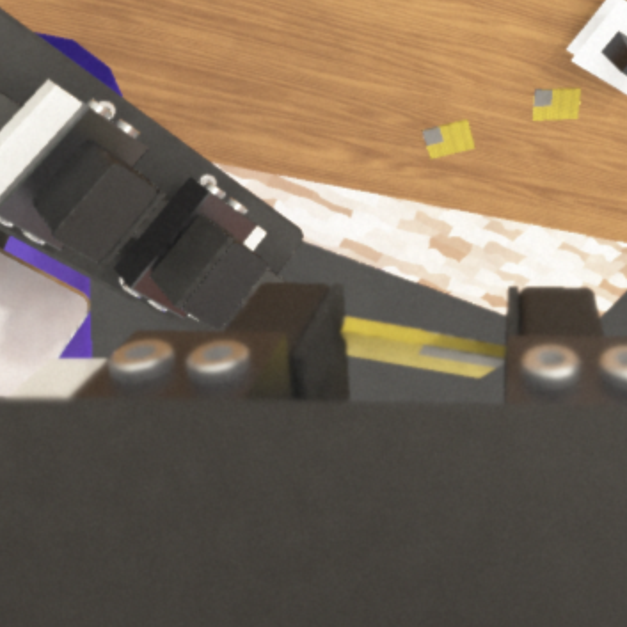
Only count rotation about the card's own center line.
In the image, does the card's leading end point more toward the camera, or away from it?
Away
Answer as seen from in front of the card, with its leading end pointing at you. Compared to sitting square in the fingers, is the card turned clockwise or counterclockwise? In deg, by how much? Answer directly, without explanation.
8° counterclockwise
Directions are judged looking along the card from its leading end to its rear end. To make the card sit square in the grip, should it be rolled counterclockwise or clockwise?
Clockwise
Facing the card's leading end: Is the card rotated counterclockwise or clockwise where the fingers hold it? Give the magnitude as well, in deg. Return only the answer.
8° counterclockwise
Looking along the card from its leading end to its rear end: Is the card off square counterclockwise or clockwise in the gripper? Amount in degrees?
8° counterclockwise
